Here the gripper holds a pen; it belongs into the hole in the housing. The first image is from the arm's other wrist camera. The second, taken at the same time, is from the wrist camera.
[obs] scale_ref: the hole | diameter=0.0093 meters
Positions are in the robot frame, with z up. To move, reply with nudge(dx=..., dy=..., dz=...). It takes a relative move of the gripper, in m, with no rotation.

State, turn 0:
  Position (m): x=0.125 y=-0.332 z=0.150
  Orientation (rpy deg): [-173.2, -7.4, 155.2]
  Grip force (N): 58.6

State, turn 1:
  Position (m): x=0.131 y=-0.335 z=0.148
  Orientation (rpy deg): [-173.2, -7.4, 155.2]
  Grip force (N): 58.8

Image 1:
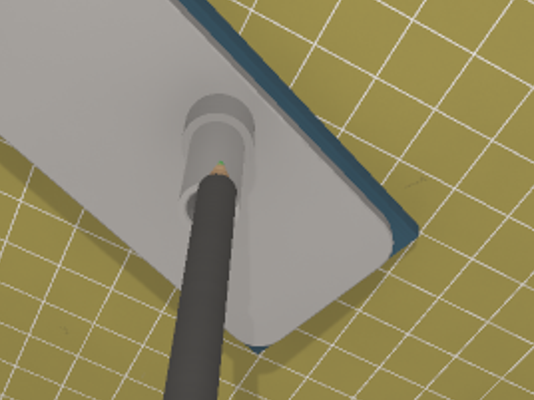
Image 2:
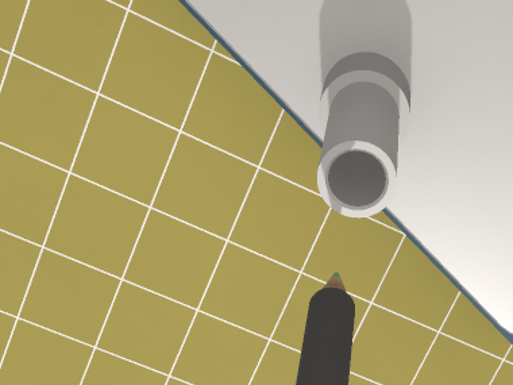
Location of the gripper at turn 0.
x=0.125 y=-0.332 z=0.150
